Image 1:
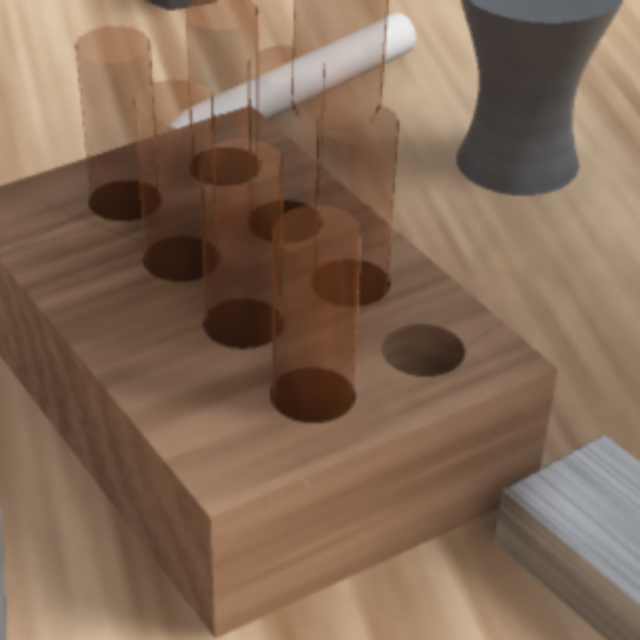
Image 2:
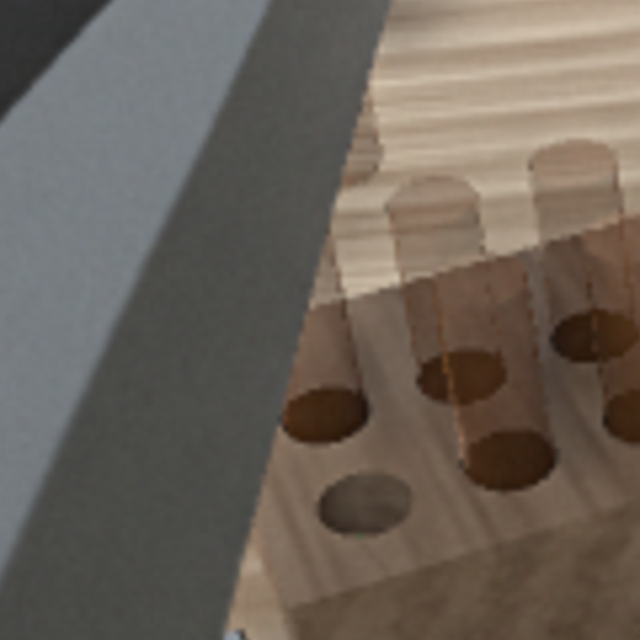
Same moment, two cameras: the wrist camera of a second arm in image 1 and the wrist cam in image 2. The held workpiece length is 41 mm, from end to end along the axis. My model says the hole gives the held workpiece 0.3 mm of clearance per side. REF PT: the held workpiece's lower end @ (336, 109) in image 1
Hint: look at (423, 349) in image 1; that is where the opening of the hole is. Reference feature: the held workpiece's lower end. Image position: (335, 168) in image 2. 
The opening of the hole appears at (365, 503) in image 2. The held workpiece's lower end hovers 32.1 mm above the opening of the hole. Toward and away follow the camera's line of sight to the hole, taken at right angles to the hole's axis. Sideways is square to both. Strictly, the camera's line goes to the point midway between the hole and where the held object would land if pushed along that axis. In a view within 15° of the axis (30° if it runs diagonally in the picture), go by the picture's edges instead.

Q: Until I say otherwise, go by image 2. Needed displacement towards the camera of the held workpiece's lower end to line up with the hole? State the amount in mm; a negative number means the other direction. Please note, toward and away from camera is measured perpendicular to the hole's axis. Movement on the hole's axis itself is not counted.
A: +11
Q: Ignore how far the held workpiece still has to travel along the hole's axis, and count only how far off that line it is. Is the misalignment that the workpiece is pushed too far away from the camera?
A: Yes
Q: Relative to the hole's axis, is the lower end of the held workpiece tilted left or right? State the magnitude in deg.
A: 0°
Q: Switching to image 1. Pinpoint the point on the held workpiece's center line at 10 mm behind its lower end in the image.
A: (340, 18)
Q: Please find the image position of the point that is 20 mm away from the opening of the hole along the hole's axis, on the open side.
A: (436, 206)
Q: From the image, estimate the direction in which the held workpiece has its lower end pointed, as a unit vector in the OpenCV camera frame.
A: [0.00, 0.71, 0.70]
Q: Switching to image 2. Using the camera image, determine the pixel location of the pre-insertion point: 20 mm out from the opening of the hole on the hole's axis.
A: (327, 343)
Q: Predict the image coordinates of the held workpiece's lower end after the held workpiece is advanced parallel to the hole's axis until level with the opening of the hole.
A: (388, 431)
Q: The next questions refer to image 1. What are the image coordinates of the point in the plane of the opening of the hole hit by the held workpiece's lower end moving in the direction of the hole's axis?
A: (327, 352)
